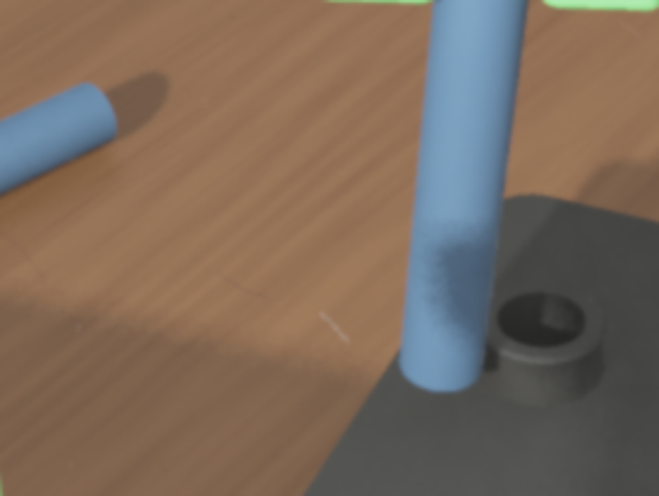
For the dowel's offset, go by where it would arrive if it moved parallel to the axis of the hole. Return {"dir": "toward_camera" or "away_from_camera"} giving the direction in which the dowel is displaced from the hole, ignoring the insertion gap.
{"dir": "toward_camera"}

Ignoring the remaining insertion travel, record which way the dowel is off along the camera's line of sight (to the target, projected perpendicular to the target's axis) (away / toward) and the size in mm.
Toward, 8.3 mm

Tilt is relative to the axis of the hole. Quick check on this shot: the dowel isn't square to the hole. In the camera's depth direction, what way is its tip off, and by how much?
Away from the camera, 3°

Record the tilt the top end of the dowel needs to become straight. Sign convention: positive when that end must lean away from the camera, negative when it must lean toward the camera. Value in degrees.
3°

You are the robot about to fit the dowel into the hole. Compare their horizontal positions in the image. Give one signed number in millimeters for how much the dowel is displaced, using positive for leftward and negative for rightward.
+10.0 mm

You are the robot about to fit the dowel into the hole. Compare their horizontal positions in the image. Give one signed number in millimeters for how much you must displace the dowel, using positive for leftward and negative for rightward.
-10.0 mm

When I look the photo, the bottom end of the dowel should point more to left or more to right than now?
right
